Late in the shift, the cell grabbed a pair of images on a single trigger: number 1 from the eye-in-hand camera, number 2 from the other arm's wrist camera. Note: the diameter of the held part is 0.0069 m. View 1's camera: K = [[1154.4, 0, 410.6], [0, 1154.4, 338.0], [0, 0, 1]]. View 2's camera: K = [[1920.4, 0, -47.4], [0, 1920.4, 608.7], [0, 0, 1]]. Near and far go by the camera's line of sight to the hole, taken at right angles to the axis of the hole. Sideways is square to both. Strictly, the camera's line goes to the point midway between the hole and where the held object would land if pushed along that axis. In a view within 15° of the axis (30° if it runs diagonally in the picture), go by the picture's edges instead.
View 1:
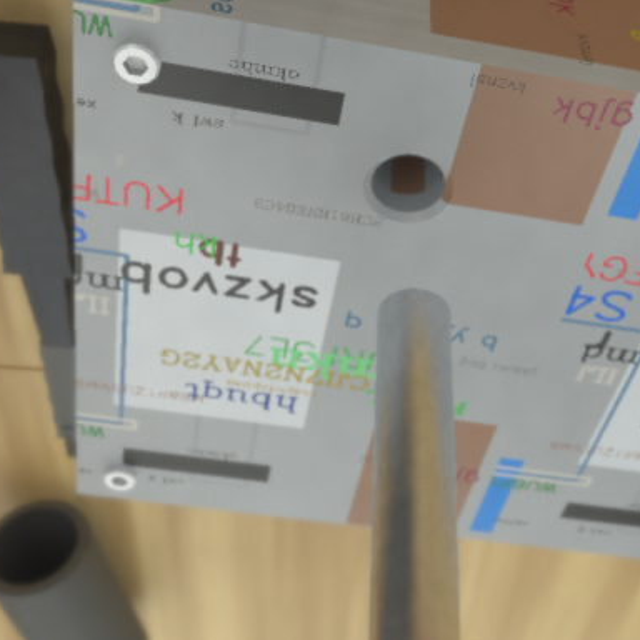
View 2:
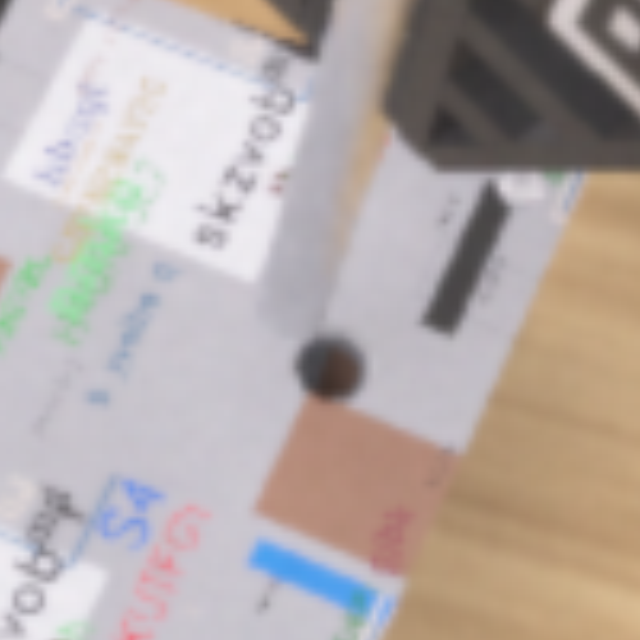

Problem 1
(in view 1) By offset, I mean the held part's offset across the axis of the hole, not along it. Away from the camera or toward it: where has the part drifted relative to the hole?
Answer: Away from it
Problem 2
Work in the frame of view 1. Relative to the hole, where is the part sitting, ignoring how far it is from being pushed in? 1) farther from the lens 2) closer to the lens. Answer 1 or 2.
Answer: 1
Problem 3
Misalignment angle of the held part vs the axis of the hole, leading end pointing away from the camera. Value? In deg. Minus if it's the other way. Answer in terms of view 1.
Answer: 0
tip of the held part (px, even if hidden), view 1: [413, 310]
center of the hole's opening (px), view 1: [408, 188]
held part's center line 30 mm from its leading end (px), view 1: [414, 592]
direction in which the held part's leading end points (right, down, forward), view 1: [0.00, -0.73, 0.68]
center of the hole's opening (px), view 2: [333, 364]
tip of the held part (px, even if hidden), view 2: [290, 308]
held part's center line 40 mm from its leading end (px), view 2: [364, 68]
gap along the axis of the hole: 10.8 mm
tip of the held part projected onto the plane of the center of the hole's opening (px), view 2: [275, 356]
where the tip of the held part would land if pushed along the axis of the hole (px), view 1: [413, 233]
